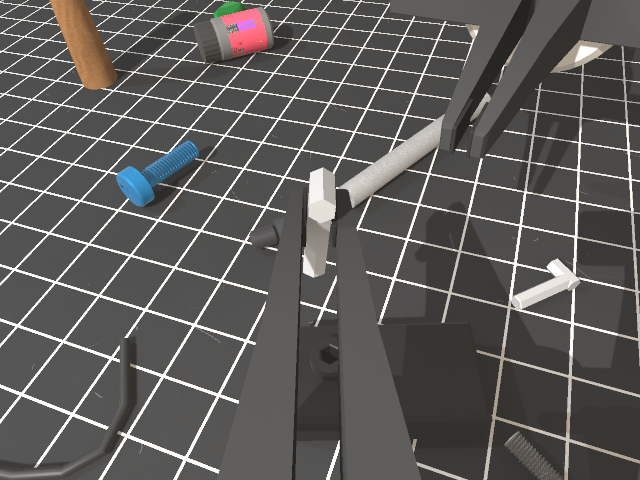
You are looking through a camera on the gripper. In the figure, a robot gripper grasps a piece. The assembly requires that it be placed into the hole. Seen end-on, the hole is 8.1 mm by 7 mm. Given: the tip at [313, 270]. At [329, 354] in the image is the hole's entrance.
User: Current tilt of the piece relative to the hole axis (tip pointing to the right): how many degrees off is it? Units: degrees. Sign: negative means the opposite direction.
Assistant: -8
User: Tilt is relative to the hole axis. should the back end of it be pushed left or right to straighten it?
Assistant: left
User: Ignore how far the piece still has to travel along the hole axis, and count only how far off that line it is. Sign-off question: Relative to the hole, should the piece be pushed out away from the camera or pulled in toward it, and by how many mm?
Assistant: Out away from the camera, 1.0 mm
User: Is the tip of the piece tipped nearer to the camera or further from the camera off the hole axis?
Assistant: Nearer
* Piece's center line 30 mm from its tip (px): [321, 187]
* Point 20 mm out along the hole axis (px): [327, 326]
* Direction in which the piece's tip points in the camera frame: [-0.08, 0.76, 0.64]
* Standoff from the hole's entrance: 53.9 mm
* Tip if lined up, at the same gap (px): [322, 266]
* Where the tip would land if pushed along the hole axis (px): [322, 357]
